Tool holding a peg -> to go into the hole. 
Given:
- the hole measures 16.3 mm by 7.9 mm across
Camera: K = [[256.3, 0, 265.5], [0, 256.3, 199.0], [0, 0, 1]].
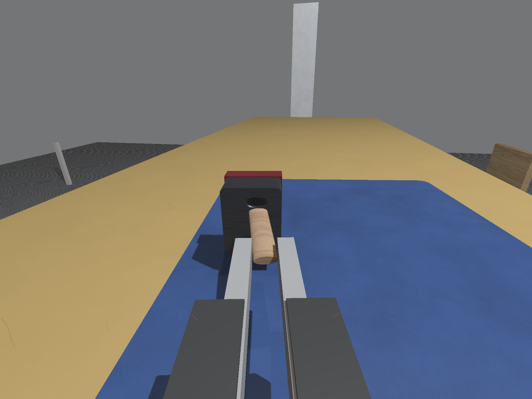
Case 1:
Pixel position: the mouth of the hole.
(256, 202)

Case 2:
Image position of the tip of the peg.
(258, 211)

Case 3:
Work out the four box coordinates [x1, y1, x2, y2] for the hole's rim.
[246, 197, 266, 207]

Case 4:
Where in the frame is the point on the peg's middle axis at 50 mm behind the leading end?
(264, 251)

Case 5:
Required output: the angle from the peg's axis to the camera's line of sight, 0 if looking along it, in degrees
28 deg

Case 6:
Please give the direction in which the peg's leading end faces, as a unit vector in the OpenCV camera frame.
[-0.10, -0.42, 0.90]

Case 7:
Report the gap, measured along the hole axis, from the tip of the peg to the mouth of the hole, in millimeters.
9 mm

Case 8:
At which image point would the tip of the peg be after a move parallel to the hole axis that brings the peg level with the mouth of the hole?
(258, 206)

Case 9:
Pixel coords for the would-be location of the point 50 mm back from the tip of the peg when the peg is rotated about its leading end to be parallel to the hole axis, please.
(252, 249)

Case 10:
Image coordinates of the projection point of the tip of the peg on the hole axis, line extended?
(255, 207)

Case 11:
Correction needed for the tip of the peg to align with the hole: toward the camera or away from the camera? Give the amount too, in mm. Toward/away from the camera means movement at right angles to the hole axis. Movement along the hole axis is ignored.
toward, 3 mm

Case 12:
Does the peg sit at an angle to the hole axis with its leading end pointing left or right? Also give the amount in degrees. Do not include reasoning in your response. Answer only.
left, 8 deg

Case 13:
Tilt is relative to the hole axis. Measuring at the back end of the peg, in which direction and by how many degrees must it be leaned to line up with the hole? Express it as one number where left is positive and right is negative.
+8°

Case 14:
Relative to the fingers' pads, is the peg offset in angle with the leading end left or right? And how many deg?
left, 5 deg

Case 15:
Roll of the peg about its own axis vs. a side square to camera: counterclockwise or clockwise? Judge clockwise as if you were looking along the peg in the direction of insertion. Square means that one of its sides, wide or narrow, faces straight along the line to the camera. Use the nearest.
clockwise
